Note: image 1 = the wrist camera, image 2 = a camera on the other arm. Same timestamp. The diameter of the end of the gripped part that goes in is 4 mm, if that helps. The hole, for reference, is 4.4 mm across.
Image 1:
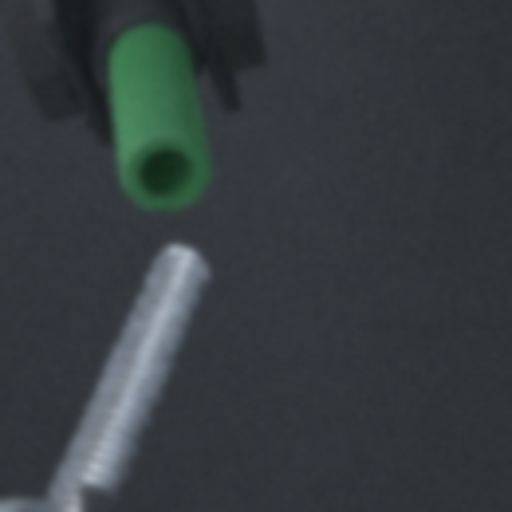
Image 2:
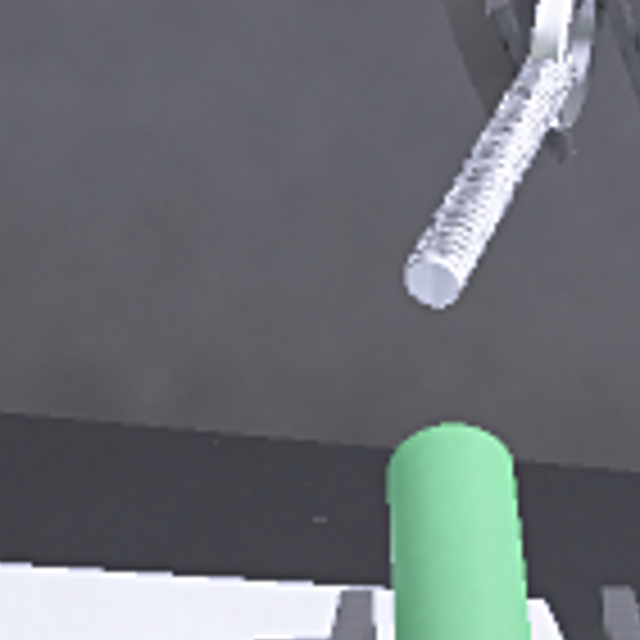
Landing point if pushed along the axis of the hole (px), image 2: (443, 453)

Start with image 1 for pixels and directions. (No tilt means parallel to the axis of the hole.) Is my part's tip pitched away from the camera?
No.

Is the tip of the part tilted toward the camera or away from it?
toward
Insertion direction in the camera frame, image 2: [0.07, 0.62, -0.78]

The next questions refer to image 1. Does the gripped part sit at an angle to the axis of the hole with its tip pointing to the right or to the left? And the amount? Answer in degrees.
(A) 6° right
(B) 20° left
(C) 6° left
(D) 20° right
D
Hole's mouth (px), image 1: (166, 173)
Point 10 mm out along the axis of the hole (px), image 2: (442, 362)

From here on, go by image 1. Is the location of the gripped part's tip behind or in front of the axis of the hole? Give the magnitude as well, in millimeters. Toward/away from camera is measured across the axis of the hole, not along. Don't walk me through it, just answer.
In front, 1.2 mm

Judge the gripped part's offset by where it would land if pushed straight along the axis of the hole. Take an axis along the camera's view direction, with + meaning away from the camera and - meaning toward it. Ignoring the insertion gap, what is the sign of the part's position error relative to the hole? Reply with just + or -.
-
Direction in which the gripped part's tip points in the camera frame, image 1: [0.31, -0.56, 0.77]
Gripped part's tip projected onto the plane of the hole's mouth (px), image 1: (166, 160)
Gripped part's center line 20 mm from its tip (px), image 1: (102, 454)
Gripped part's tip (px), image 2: (431, 282)
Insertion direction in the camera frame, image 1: [-0.01, -0.48, 0.88]
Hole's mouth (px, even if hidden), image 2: (450, 468)
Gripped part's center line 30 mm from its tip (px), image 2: (552, 65)
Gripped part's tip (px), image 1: (183, 268)
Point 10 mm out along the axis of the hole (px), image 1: (175, 234)
